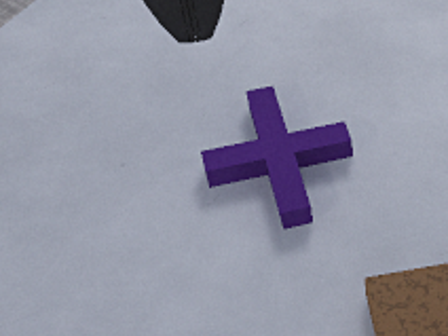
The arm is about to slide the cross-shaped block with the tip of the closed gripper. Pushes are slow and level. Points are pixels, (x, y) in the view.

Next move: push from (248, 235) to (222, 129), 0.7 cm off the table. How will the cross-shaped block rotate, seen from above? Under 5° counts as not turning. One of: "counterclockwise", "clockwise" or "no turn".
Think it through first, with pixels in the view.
In the view, it goes mostly up.
The center of mass is at (278, 153).
The push's line passes left of the center of mass.
Pushing up, left of the center of mass, turns it clockwise.
Answer: clockwise
